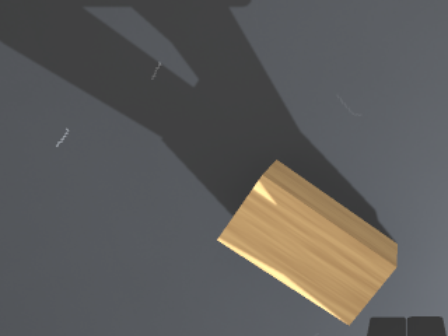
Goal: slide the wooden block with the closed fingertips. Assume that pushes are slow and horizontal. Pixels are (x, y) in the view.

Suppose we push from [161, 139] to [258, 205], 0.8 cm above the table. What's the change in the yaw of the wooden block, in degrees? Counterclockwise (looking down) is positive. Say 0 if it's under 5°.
0
